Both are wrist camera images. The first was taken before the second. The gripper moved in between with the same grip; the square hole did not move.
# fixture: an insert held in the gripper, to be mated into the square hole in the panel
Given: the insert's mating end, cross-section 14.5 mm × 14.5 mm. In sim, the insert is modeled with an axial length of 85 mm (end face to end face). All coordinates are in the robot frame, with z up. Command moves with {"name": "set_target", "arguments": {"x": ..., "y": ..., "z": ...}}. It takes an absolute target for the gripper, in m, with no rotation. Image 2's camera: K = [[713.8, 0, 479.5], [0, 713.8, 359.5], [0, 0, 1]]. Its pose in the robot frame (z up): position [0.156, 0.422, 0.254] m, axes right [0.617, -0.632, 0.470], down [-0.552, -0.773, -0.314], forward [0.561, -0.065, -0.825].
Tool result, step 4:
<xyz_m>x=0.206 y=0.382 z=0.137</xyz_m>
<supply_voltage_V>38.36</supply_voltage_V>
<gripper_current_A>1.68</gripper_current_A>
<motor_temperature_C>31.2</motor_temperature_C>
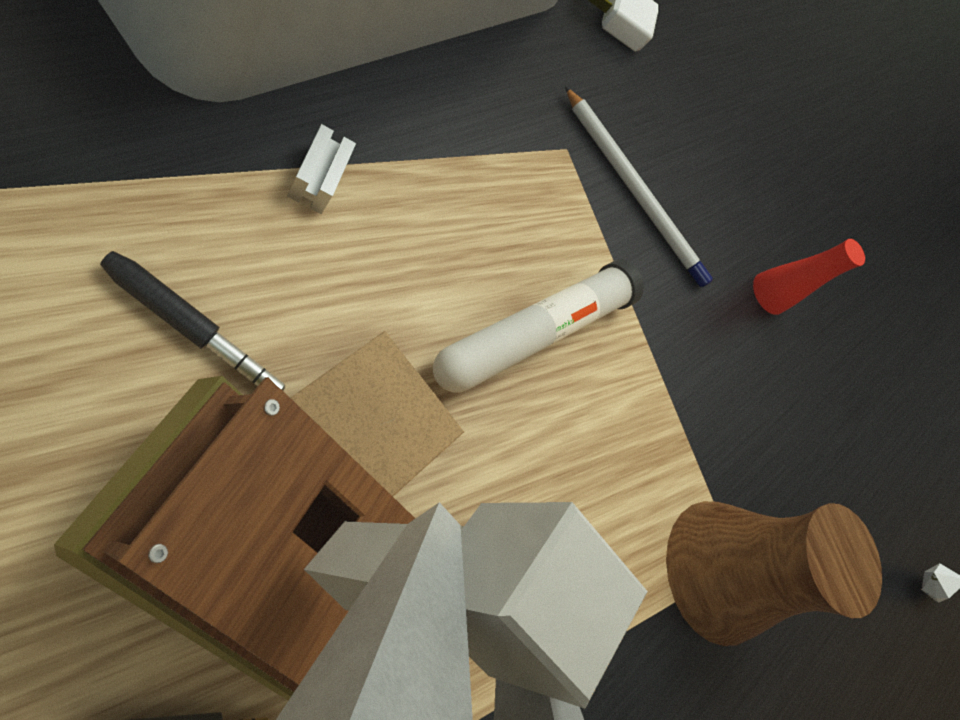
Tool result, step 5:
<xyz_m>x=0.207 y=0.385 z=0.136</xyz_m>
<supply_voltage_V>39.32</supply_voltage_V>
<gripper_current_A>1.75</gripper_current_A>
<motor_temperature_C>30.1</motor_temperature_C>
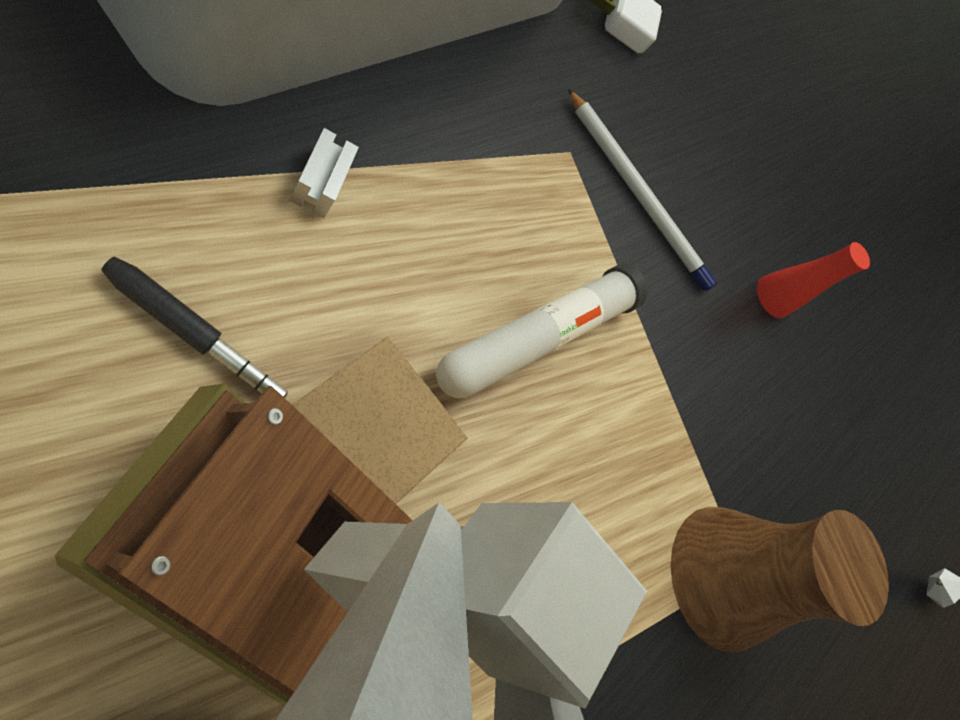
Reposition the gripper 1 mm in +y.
{"name": "set_target", "arguments": {"x": 0.207, "y": 0.386, "z": 0.136}}
